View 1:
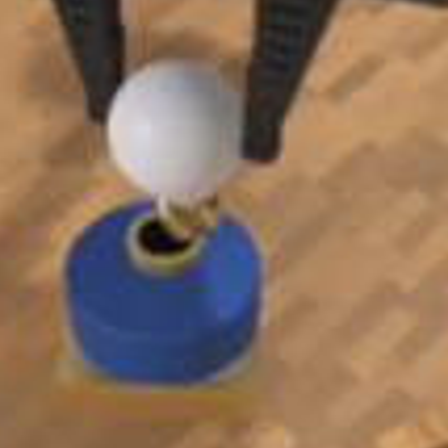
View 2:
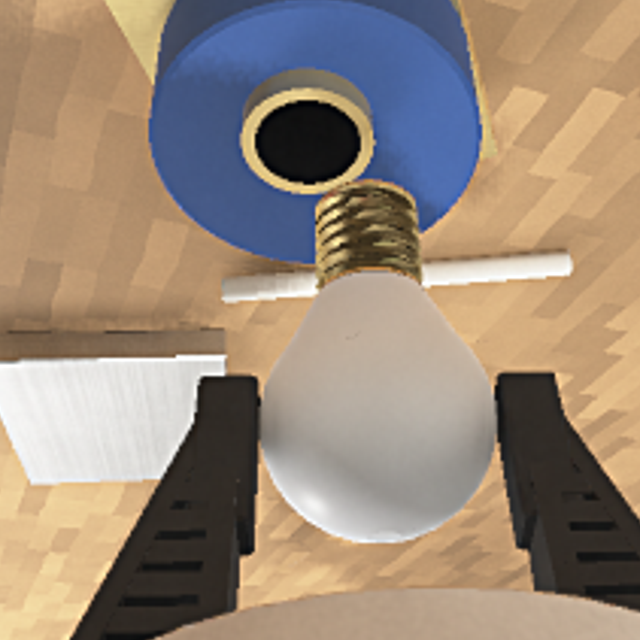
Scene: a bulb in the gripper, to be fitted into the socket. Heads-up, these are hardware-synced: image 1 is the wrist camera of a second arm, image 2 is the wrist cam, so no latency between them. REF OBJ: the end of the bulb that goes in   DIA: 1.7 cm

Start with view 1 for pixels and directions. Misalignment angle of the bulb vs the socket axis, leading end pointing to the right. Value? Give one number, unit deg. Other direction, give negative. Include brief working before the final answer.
Leading end at [191, 215]
50 mm back along its center line: [172, 98]
If it were straight, that would be at [187, 69]
The difference has a component of 15.6 px to the left
At about 4.07 px/mm, that's 15.6 / 4.07 = 3.8 mm
Its back end leans asin(3.8 / 50) = 4° that way, so its leading end points to the right
So: +4
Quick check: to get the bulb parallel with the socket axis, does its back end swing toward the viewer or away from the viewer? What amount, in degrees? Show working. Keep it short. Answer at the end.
Leading end at [191, 215]
50 mm back along its center line: [172, 98]
If it were straight, that would be at [187, 69]
The difference has a component of 24.6 px toward the viewer
At about 2.5 px/mm, that's 24.6 / 2.5 = 9.8 mm
Its back end leans asin(9.8 / 50) = 11° that way, so its leading end points away from the viewer
So: away, 11°
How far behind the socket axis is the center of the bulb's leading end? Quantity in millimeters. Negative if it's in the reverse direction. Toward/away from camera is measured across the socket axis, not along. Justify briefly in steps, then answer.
View 1: leading end at [191, 215], socket at [165, 236]
View 2: leading end at [365, 208], socket at [308, 143]
Let g be the gap along the axis, d the offset away from view 1's camera, and s the offset to the right in view 1
s ≈ 7.5 mm
In view 1 it looks 5.5 mm out along the axis: 0.71 g + 0.7 d - 0.01 s = 5.5
In view 2 it looks 10.1 mm out along the axis: 0.64 g - 0.7 d - 0.33 s = 10.1
Solving: g = 13.4 mm, d = -5.7 mm
So: -5.7
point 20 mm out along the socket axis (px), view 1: [163, 185]
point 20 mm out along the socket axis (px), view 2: [308, 228]
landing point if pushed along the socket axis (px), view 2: [362, 153]
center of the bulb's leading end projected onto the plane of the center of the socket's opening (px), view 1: [191, 249]
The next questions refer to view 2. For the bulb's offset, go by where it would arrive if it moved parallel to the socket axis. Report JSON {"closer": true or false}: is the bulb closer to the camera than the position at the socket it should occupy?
{"closer": false}
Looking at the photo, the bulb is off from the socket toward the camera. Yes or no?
No
